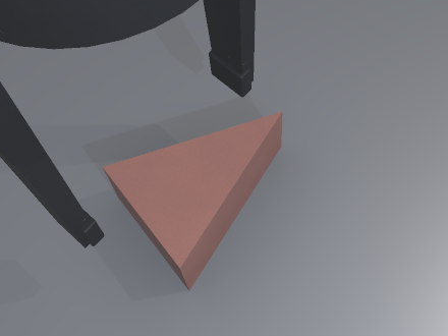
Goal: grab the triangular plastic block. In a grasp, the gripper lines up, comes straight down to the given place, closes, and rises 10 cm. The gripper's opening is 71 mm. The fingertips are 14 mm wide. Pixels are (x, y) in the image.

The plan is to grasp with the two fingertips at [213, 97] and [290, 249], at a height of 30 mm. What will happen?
It's held firmly, and lifts cleanly.
